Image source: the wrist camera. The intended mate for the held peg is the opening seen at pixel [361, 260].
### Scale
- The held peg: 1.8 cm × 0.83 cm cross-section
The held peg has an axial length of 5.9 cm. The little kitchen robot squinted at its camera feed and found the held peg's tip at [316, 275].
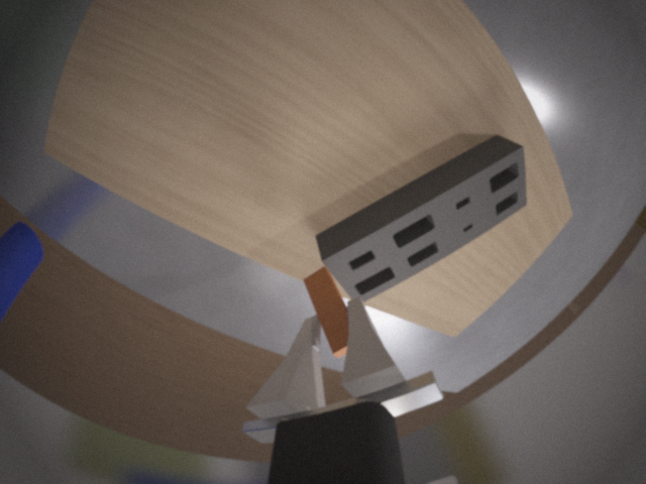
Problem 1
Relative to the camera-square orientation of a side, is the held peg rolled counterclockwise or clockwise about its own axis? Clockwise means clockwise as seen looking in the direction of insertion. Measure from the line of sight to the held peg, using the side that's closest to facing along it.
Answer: counterclockwise
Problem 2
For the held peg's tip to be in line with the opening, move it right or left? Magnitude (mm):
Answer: right, 33.3 mm
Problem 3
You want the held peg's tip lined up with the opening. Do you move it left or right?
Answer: right
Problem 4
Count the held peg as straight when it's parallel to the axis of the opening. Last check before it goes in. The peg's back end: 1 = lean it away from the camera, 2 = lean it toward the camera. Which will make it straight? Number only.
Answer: 2
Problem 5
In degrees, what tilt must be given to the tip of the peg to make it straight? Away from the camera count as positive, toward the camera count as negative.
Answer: +6°
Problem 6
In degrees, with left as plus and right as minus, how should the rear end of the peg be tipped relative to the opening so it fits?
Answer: +8°
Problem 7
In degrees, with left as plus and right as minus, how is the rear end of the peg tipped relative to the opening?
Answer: -8°
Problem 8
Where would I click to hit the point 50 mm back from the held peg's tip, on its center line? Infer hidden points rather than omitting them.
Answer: [343, 335]
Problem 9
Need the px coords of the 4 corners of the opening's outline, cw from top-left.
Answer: [347, 263], [371, 250], [375, 258], [353, 270]
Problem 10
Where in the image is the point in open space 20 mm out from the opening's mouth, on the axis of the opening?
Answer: [370, 280]
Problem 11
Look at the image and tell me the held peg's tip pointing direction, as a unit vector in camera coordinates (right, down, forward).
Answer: [-0.34, -0.58, 0.74]
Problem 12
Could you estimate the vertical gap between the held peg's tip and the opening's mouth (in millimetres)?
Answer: 2.7 mm
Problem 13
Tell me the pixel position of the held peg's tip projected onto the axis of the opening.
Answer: [363, 263]
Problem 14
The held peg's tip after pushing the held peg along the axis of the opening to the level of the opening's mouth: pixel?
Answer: [315, 273]
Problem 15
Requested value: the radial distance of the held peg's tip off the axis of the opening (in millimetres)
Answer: 33.4 mm
